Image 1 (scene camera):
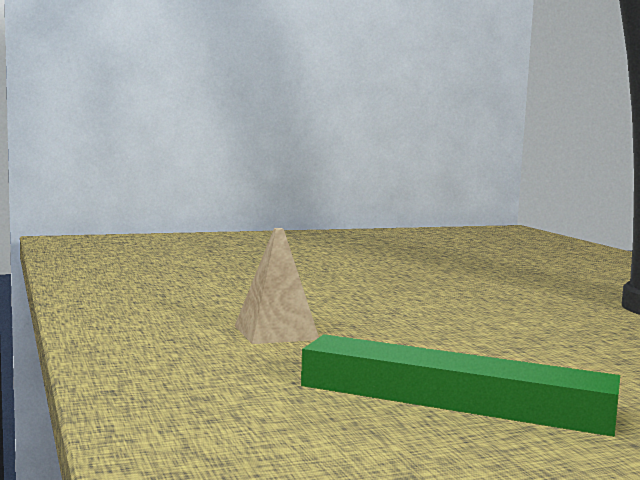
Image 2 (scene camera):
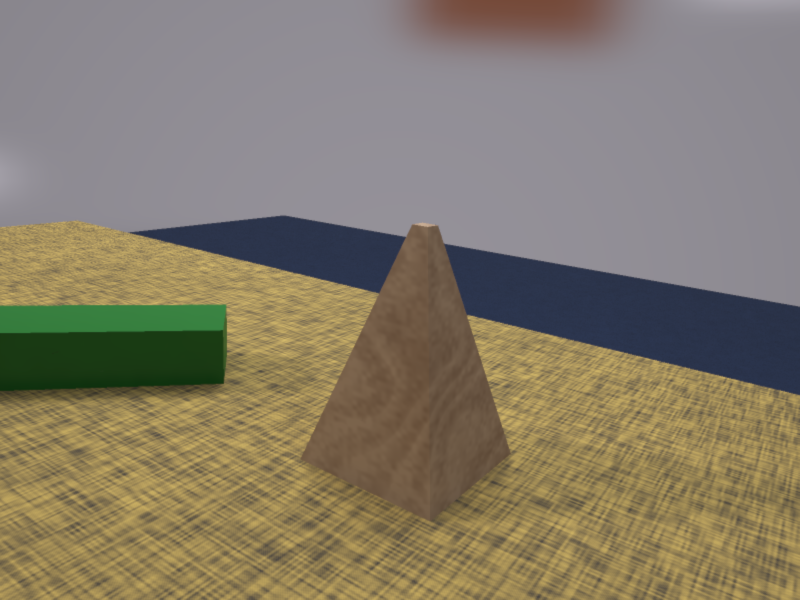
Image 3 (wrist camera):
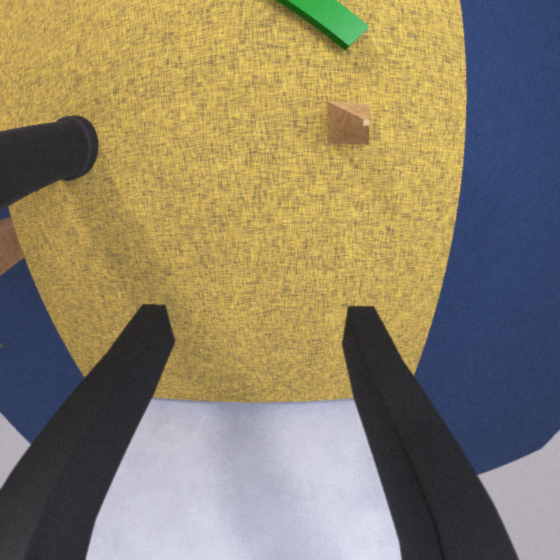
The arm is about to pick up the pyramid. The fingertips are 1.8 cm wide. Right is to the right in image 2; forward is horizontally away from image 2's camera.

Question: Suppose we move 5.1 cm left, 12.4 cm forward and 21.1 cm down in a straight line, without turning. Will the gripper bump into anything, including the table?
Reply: No
